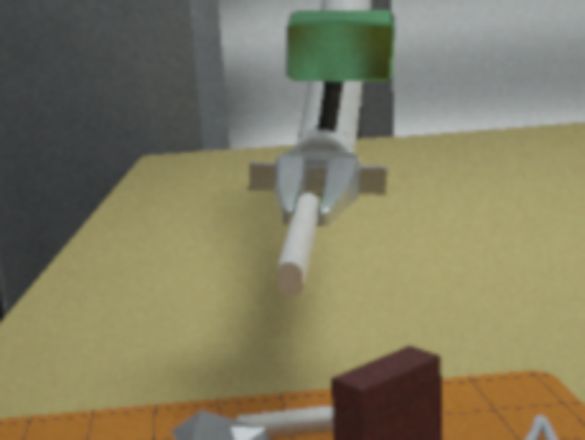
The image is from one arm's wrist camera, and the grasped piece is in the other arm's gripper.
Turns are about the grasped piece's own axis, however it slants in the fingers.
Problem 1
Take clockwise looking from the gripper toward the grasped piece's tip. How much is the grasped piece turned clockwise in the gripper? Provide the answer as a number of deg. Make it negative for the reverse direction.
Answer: 5

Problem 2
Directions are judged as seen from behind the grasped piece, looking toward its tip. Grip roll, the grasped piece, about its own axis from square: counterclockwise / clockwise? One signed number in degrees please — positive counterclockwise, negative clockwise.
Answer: -5
